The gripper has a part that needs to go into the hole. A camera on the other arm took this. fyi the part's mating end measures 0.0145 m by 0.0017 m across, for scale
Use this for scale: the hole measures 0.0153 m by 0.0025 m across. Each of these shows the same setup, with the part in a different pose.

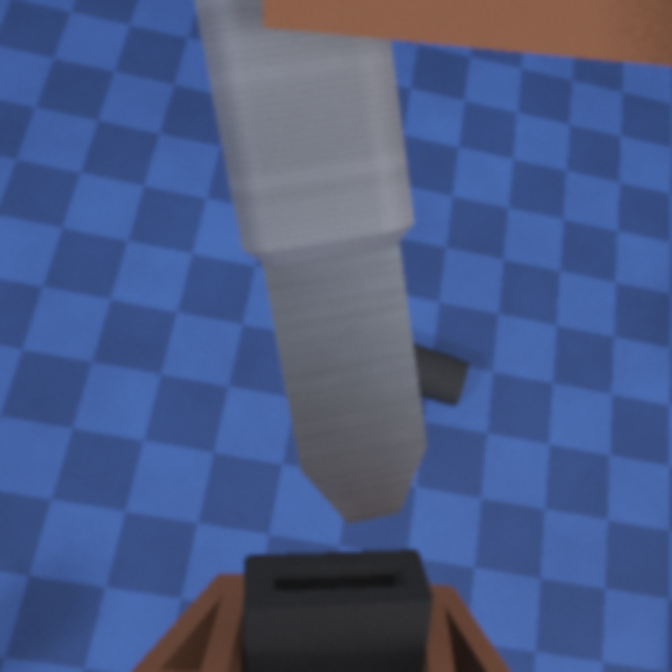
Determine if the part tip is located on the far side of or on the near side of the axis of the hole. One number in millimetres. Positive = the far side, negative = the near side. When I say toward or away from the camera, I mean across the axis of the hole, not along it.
-3

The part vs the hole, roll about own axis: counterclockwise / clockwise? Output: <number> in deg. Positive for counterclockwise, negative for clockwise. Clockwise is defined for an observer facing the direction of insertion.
-0.4

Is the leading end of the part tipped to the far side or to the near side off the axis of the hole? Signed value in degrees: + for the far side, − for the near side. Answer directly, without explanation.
-4.0

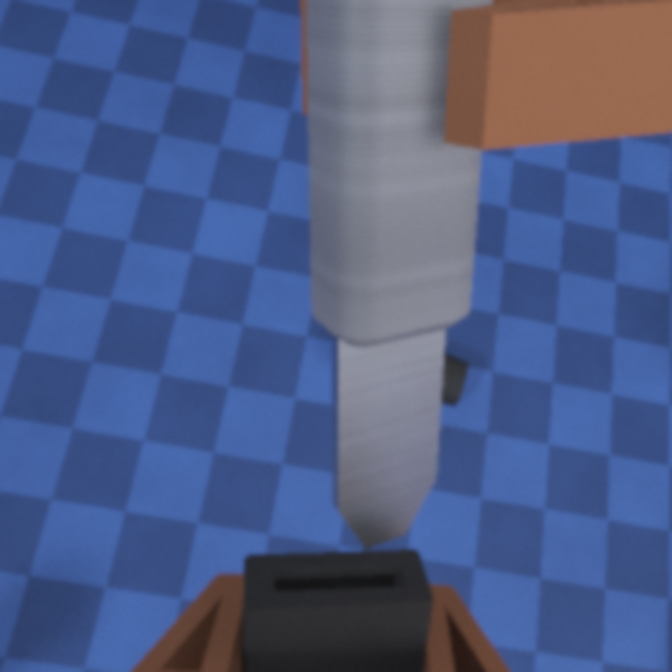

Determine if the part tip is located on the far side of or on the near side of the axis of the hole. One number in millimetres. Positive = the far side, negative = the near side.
8

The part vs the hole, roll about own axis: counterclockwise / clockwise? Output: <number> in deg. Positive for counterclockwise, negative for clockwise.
20.4

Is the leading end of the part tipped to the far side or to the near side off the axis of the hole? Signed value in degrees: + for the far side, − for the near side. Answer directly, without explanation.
4.4

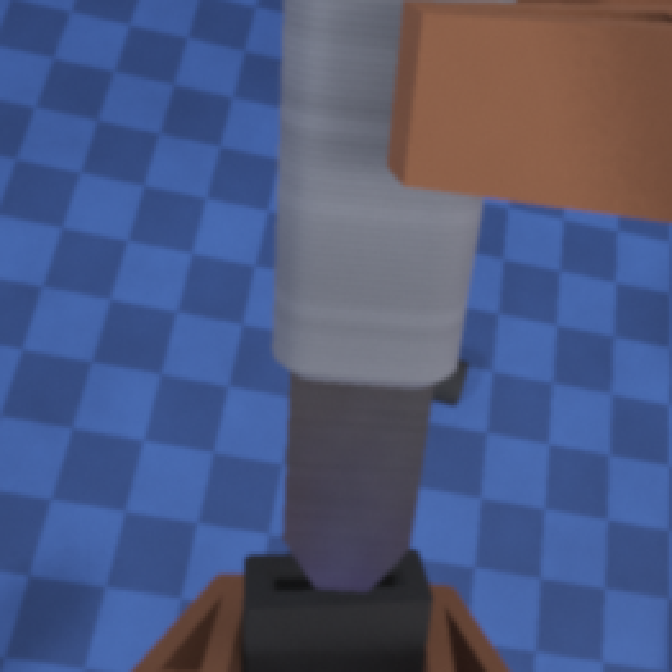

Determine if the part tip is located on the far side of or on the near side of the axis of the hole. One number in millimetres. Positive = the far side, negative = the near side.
-4

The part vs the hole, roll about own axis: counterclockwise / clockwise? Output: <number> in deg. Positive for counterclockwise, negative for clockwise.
-8.9

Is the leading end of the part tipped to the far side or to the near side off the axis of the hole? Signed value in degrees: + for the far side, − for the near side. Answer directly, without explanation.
8.6

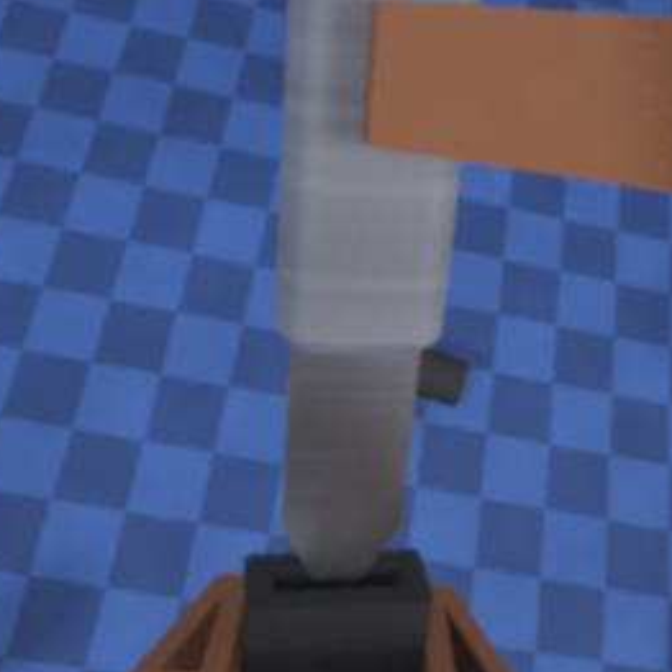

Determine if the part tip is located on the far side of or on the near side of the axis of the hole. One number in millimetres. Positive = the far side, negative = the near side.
0

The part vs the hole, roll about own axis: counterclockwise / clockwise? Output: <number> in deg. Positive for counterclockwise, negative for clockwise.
0.0

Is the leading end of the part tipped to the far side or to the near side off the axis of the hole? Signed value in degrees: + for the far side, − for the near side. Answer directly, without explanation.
0.0

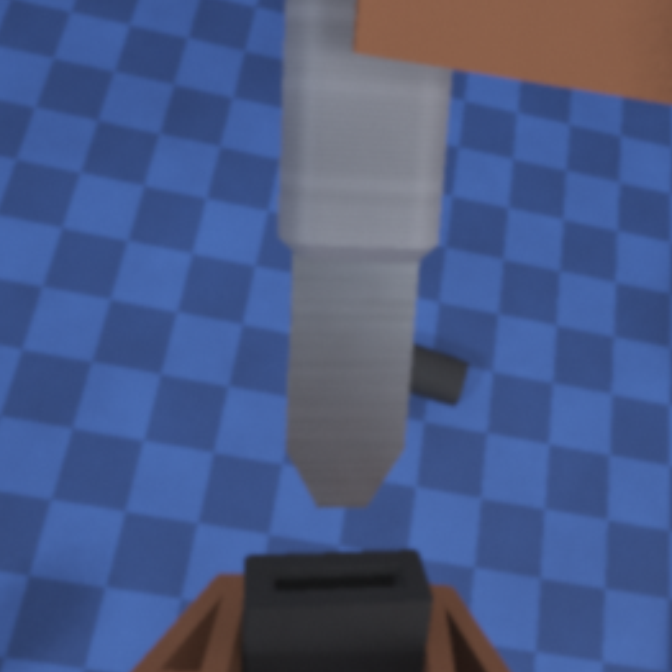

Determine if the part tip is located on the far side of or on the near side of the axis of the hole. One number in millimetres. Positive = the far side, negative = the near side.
3

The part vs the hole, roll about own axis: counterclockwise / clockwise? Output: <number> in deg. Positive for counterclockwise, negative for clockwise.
-0.7

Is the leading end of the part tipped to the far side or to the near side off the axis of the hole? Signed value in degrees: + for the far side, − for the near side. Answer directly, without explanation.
-5.7

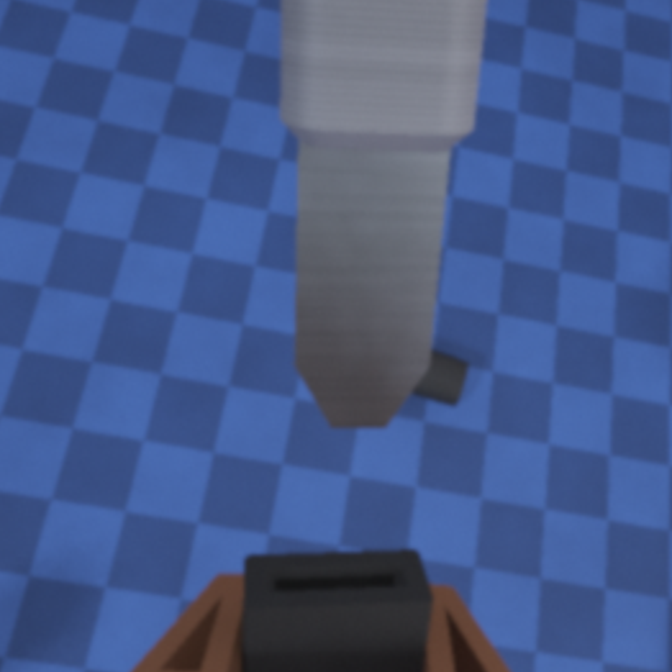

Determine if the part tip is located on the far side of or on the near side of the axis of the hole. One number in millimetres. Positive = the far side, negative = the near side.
-3

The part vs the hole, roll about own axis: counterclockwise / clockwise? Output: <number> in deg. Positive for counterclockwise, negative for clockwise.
-2.7

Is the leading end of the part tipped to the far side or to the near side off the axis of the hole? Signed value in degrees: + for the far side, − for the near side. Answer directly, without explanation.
3.8
